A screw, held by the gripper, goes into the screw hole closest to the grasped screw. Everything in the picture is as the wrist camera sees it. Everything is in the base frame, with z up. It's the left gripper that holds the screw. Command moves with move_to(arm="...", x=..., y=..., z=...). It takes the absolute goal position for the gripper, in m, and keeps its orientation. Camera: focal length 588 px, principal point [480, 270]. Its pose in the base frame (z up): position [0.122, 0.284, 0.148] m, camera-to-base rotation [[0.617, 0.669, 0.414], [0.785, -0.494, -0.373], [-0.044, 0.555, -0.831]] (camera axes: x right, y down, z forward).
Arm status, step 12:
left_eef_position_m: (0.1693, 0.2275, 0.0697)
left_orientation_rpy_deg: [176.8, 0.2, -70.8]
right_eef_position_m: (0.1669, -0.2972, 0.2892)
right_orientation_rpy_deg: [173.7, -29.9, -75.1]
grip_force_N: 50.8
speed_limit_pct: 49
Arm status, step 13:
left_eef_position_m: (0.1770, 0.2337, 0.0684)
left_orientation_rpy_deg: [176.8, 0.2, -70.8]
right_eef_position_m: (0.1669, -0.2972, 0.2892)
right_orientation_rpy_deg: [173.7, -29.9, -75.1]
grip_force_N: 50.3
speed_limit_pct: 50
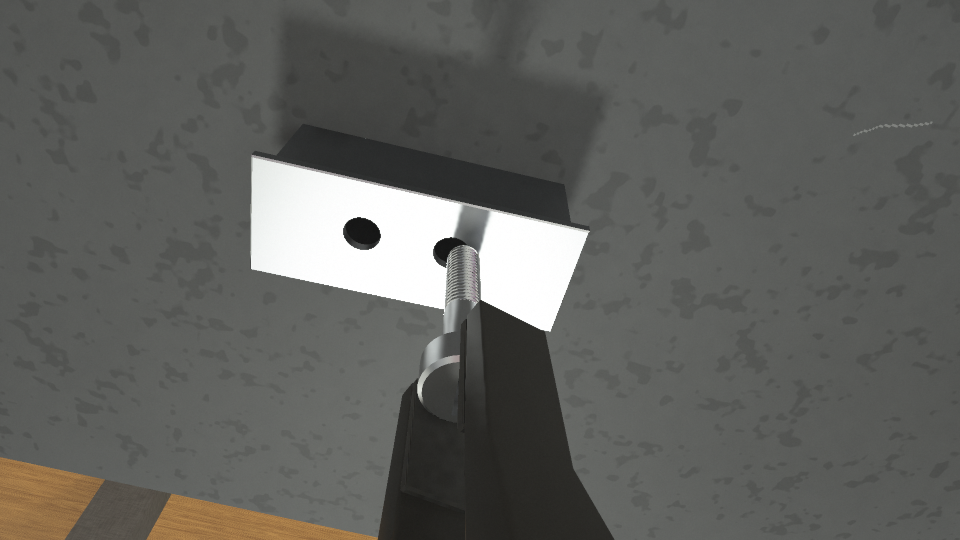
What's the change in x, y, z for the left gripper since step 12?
(0.0077, 0.0062, -0.0013)

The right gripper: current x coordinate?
0.1669 m

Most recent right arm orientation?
[173.7, -29.9, -75.1]

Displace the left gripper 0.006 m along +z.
move_to(arm="left", x=0.1770, y=0.2337, z=0.0744)

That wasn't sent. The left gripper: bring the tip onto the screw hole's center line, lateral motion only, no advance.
move_to(arm="left", x=0.1747, y=0.2317, z=0.0684)
